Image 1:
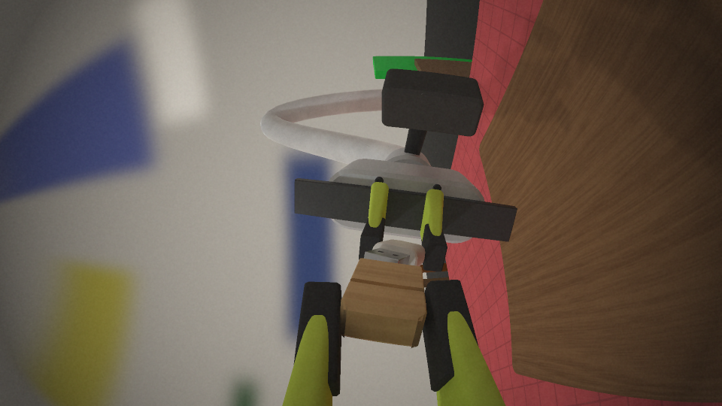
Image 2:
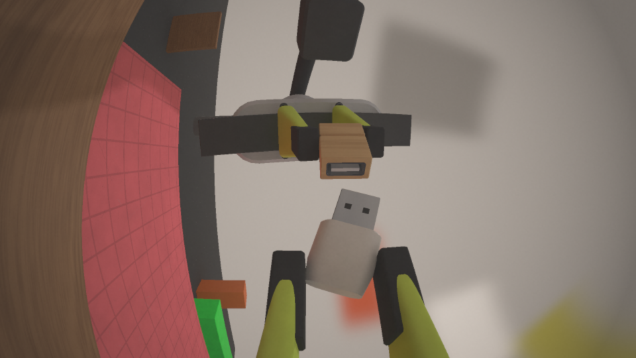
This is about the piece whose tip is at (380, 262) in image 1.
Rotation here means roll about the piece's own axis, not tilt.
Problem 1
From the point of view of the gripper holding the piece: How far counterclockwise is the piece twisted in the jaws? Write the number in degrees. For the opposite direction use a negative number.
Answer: +2
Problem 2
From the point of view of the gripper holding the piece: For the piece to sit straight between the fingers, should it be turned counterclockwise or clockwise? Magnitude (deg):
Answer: clockwise, 2 degrees
